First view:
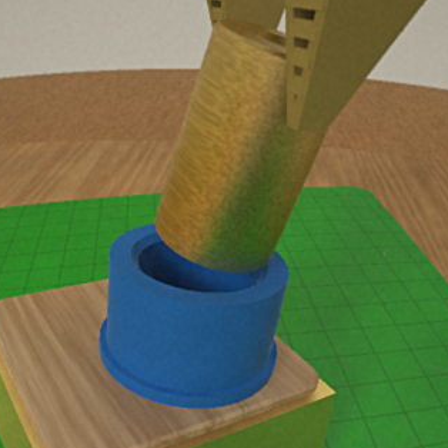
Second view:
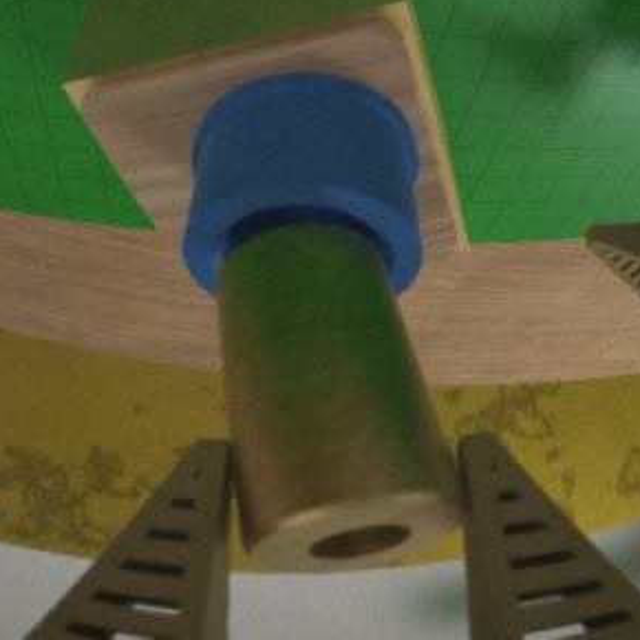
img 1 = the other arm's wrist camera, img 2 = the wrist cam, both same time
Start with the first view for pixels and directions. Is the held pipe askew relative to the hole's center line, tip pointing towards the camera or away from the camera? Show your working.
If it were straight, the held pipe would be seen about 67° from end-on
It's seen about 60° from end-on
Its back end leans 67 - 60 = 7° towards the camera, so its tip points away from the camera
Answer: Away
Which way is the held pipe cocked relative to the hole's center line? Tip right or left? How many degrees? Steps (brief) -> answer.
Tip at (214, 234)
50 mm back along its center line: (281, 53)
If it were straight, that would be at (244, 40)
The difference has a component of 37.9 px right
At about 4.45 px/mm, that's 37.9 / 4.45 = 8.5 mm
Its back end leans asin(8.5 / 50) = 10° that way, so its tip points left
Answer: 10° left
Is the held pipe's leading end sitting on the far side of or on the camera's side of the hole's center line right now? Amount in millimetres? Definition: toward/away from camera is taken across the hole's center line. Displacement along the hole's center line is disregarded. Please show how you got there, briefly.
The first view: tip at (214, 234), hole at (200, 257)
The second view: tip at (301, 283), hole at (302, 263)
Let g be the gap along the axis, d the offset away from the first view's camera, and s the offset to the right in the first view
s ≈ 2.9 mm
In the first view it looks 6.6 mm out along the axis: 0.9 g + 0.44 d - 0.01 s = 6.6
In the second view it looks -0.1 mm across the axis (right is positive): -0.96 d + 0.28 s = -0.1
Solving: g = 6.9 mm, d = 1.0 mm
Answer: 1.0 mm to the far side
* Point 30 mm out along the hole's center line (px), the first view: (215, 148)
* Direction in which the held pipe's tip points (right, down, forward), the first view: [-0.29, 0.72, 0.63]
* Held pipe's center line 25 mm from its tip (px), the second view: (324, 391)
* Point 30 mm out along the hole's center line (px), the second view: (298, 398)
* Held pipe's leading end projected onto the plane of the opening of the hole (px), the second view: (301, 254)
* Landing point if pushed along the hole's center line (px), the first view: (211, 257)
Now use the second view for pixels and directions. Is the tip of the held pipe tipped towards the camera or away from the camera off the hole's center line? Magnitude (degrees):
7° away
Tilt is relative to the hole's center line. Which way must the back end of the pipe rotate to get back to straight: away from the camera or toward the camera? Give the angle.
Away from the camera, 7°
